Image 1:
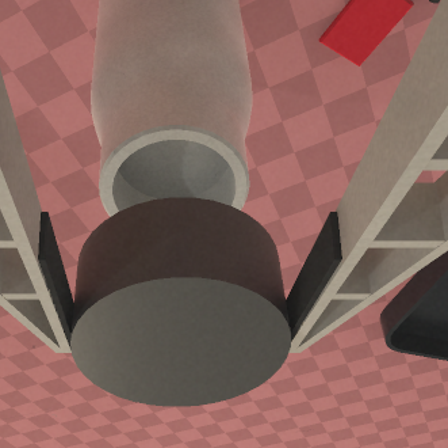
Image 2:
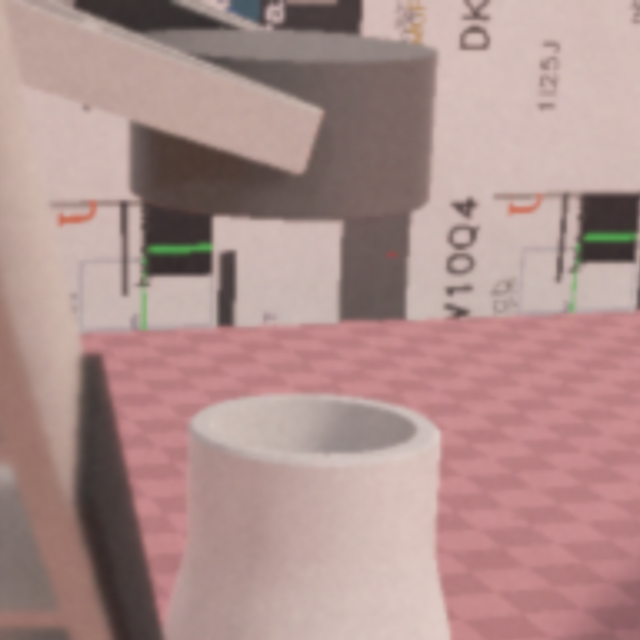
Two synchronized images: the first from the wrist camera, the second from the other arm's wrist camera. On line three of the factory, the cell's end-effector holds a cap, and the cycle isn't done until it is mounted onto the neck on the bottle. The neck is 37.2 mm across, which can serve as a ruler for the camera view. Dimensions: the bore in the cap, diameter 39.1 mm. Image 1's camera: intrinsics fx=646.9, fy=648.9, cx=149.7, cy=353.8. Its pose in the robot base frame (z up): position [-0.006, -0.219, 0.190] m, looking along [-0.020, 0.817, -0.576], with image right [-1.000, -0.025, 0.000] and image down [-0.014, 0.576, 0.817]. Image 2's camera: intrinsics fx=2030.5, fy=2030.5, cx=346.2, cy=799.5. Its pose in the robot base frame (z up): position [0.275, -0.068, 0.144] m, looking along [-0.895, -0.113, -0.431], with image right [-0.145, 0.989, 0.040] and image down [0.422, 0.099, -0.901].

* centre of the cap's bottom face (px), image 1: (177, 273)
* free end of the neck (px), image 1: (174, 191)
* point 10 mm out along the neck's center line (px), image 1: (174, 220)
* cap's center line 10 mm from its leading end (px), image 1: (179, 310)
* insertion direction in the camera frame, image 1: [0.00, -0.82, 0.58]
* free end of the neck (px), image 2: (314, 425)
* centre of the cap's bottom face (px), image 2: (279, 194)
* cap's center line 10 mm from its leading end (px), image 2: (281, 120)
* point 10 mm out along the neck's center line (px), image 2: (316, 357)
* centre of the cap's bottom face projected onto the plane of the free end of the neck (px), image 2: (273, 422)
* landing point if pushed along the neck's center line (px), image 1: (174, 172)
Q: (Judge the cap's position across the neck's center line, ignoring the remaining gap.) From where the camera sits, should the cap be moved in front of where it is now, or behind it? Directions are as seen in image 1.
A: behind
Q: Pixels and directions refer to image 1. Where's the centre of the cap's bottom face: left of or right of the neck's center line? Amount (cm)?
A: 0.03 cm right
